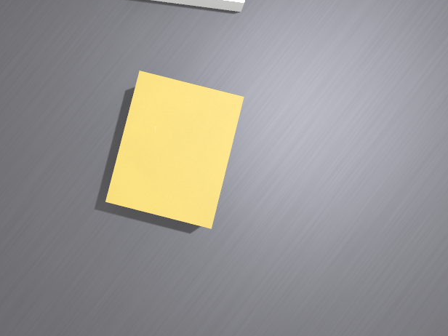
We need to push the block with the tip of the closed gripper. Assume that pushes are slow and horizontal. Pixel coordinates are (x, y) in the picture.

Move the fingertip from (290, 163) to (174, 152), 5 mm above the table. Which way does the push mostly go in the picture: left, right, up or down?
left

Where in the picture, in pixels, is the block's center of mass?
(175, 150)

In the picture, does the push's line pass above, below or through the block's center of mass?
Through it

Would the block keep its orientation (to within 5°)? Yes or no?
Yes
